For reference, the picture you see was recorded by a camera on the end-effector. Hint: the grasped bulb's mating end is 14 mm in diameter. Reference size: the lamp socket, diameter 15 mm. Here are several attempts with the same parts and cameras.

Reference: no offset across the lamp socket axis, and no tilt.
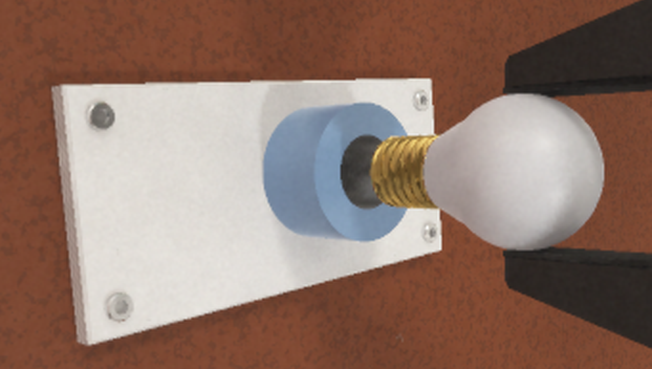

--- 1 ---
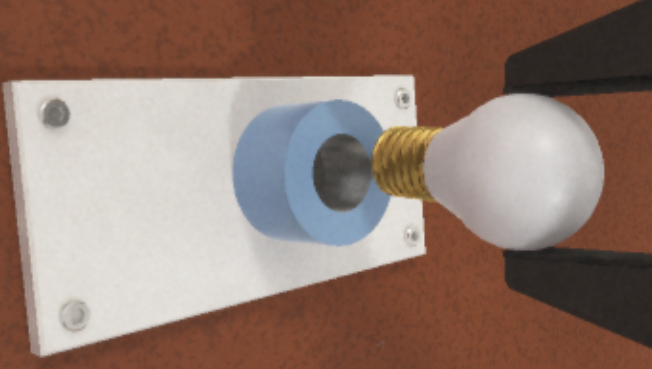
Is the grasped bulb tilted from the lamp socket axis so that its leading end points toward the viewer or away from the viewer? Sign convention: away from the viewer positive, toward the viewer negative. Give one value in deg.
0

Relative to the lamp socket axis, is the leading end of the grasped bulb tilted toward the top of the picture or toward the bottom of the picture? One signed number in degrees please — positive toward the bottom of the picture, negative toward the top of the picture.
-4
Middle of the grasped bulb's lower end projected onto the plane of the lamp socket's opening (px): (374, 161)

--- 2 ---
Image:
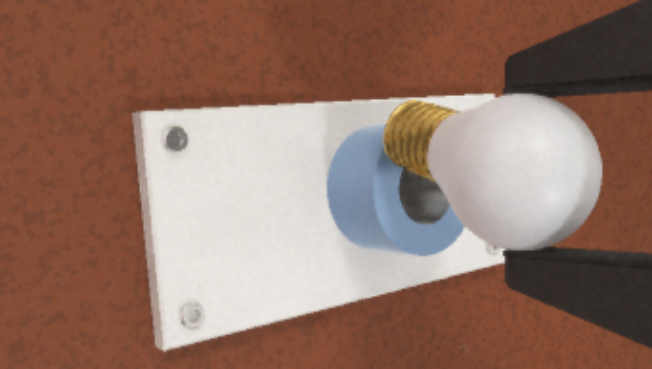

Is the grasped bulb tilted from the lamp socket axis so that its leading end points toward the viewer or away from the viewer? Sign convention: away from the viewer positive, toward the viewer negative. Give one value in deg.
1

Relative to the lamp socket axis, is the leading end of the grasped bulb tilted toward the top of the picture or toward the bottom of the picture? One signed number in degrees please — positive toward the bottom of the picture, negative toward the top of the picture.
-15
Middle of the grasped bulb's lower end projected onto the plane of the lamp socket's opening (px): (395, 134)

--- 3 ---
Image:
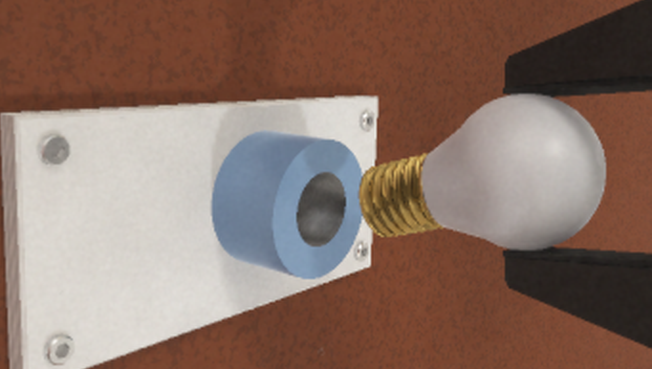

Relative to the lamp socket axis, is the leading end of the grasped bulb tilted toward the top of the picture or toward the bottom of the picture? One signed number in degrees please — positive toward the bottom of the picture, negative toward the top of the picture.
19
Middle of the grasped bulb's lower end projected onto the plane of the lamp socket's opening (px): (325, 191)

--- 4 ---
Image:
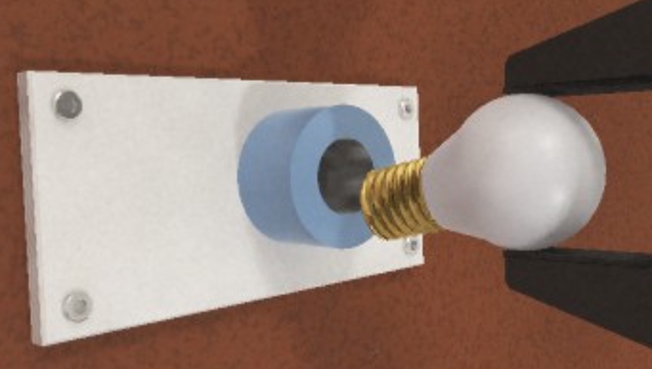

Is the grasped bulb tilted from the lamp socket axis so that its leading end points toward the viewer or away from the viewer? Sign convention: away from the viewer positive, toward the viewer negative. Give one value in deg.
-9

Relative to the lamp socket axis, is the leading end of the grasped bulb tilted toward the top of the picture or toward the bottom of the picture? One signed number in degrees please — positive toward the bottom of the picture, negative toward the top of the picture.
13
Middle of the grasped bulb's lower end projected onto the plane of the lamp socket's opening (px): (353, 204)
